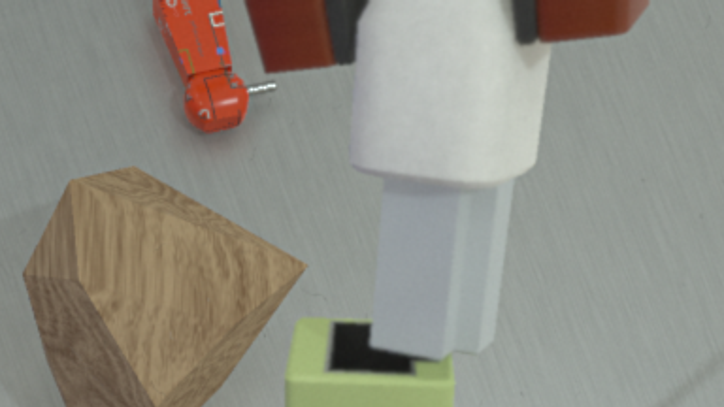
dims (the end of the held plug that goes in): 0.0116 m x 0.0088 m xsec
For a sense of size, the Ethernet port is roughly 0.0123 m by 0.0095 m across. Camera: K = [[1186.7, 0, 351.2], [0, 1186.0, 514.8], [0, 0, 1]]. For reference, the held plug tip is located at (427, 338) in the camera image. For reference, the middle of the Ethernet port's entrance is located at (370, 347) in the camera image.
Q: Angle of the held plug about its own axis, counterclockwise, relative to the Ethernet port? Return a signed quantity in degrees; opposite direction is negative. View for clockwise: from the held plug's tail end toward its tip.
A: -21
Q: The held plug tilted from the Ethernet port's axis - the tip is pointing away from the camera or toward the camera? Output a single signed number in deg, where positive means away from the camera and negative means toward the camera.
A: -4
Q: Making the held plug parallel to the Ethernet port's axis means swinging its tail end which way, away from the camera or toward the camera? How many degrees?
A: Toward, 4°
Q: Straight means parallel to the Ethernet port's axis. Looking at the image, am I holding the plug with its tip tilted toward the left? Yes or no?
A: Yes
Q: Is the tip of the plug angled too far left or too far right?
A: Too far left
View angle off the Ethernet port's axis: 69°
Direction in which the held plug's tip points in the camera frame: [-0.07, 0.90, 0.42]
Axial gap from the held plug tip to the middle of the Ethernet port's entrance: 1 mm
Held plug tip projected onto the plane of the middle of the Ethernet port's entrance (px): (426, 349)
